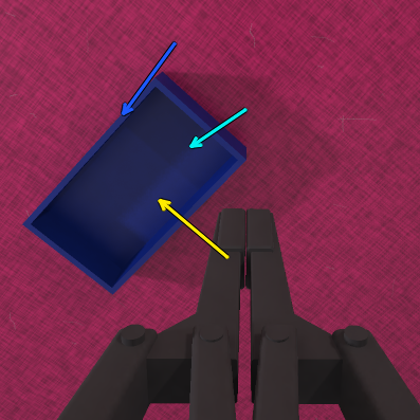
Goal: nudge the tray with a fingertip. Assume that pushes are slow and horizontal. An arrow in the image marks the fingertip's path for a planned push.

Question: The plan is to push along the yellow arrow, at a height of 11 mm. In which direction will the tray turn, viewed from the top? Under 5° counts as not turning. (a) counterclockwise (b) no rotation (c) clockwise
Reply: b
